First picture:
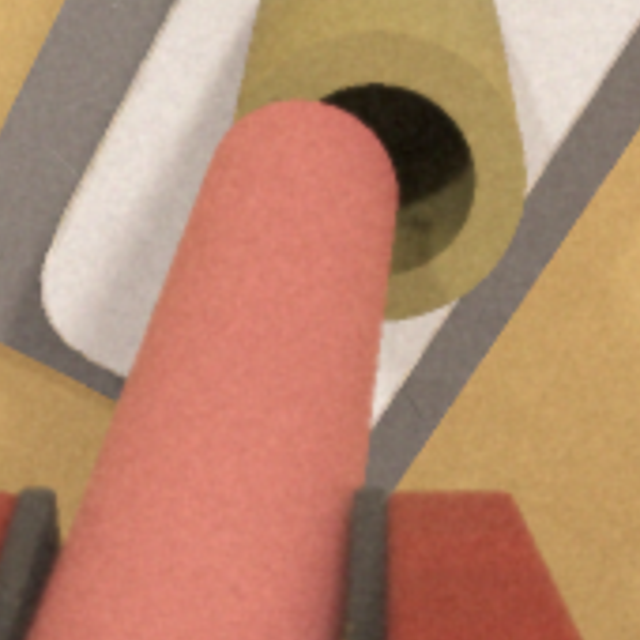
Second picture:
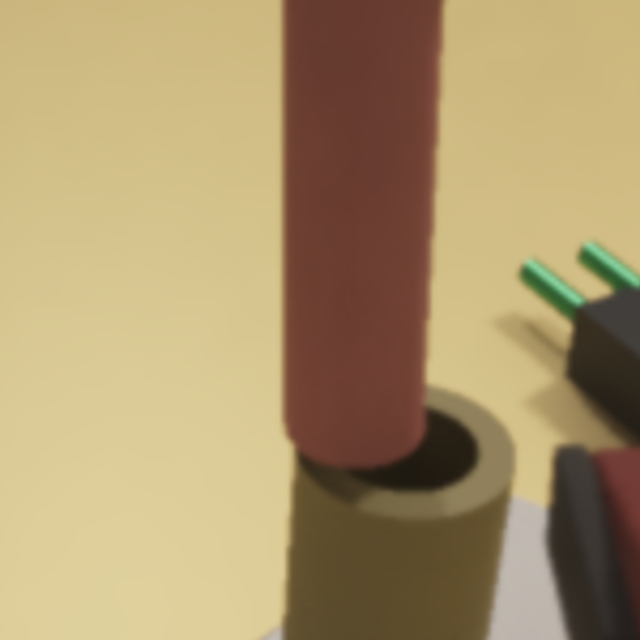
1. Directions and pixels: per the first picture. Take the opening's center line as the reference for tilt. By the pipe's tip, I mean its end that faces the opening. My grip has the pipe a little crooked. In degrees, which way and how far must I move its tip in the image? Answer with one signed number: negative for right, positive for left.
3°
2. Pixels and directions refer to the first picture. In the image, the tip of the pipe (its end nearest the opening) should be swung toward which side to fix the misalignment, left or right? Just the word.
left
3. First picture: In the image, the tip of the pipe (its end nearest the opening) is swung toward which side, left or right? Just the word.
right
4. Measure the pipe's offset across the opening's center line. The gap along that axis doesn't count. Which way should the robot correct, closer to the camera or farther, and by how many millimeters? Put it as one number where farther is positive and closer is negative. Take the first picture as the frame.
-1 mm
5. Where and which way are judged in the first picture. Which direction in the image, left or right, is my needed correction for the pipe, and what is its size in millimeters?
Right, 5 mm
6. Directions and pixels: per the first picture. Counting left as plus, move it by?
-5 mm
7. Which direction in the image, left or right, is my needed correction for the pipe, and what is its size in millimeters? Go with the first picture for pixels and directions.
Right, 5 mm
